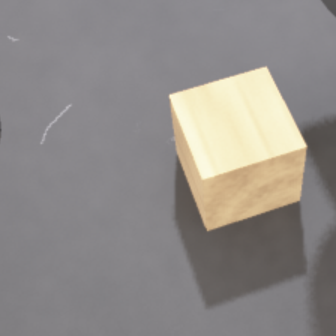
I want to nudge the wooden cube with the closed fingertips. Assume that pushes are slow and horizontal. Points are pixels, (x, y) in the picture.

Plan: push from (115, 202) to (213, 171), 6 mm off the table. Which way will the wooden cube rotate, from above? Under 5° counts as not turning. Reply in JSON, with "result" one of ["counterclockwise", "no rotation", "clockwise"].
{"result": "no rotation"}
